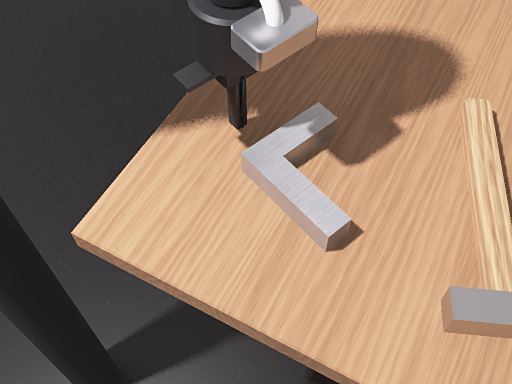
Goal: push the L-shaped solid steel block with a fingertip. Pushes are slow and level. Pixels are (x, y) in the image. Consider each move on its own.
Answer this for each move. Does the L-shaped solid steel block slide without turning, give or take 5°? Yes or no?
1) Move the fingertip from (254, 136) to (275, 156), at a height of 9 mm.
Yes
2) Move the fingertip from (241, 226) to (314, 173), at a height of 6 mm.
No
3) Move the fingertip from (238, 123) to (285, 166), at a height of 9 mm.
Yes
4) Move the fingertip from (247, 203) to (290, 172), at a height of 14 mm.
Yes
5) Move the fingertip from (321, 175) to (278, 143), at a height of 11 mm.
No
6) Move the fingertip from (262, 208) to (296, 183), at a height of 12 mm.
No
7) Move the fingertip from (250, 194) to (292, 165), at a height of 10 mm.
No
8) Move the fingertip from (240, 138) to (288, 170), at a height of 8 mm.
Yes
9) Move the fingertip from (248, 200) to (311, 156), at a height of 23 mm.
Yes
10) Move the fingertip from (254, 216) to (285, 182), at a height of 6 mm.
Yes
